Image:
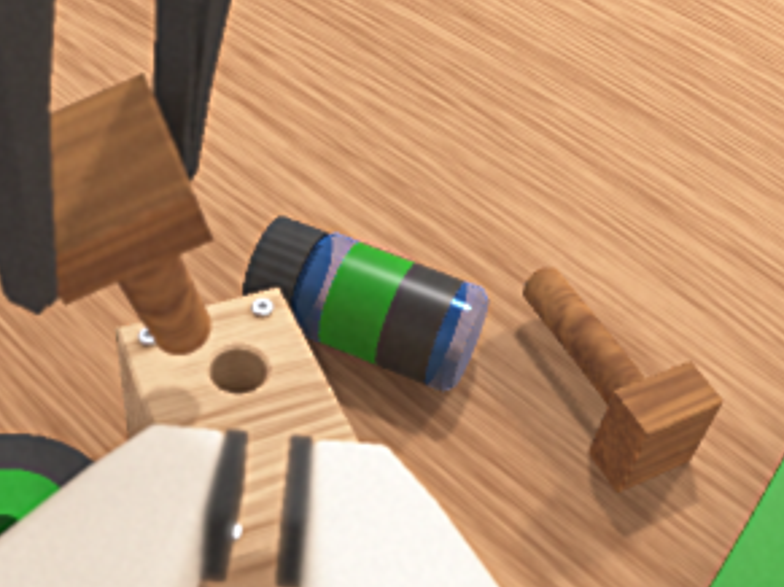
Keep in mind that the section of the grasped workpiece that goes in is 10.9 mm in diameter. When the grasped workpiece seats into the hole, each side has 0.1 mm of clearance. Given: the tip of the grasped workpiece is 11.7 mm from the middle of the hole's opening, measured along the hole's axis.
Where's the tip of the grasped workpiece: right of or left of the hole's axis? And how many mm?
9.9 mm left

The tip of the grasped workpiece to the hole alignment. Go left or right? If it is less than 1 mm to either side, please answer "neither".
right

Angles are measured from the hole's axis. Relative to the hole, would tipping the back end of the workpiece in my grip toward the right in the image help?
Yes

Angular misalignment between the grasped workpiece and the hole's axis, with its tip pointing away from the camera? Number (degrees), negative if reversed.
18

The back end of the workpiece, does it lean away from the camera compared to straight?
No

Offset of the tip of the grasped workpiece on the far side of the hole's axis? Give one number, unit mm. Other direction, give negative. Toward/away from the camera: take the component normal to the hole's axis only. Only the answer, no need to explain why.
-0.9

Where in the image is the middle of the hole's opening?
(238, 368)

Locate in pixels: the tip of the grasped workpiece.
(183, 331)

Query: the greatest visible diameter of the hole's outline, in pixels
59

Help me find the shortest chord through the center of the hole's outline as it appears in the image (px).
45

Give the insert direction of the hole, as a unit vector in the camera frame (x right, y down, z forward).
[-0.07, 0.65, 0.76]

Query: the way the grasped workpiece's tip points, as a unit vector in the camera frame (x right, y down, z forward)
[0.11, 0.37, 0.92]

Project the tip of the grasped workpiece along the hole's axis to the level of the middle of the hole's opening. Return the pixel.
(185, 373)

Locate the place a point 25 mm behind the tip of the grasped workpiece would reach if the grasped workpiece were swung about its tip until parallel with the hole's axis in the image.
(179, 227)
